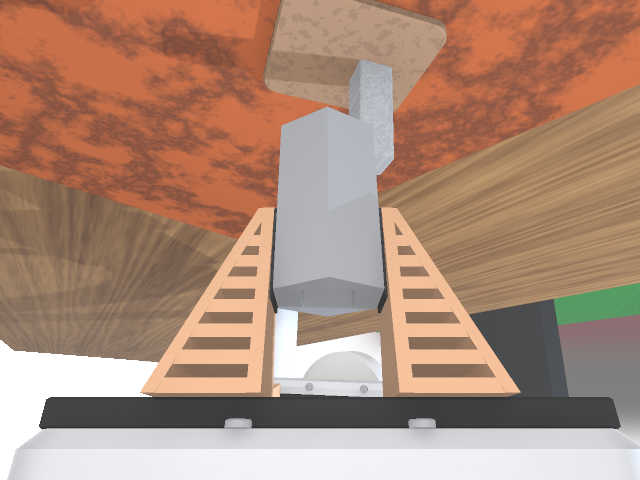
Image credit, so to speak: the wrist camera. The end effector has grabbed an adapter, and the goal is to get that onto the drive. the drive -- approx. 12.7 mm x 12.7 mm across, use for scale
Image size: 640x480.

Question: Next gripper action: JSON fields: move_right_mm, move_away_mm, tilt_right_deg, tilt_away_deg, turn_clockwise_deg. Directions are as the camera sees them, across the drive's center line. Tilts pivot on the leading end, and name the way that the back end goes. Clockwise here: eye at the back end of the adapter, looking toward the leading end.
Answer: {"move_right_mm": 13.7, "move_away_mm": 25.5, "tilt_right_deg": -3, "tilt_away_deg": 6, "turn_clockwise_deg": 16}
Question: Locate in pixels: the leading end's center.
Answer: [326, 142]
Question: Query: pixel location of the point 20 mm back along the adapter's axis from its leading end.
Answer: [327, 201]
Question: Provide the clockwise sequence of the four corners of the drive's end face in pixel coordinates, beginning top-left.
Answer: [359, 150], [395, 157], [379, 175], [346, 169]
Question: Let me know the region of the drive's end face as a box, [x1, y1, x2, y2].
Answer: [346, 150, 395, 175]
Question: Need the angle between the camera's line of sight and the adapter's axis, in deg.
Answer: 50.4
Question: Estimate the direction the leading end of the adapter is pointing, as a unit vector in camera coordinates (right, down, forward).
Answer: [0.00, -0.89, 0.45]
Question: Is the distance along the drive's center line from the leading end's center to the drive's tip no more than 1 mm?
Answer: No
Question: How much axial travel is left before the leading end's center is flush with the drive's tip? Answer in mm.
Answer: 8.5 mm
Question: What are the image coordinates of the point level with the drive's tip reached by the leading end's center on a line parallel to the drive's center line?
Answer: [327, 117]
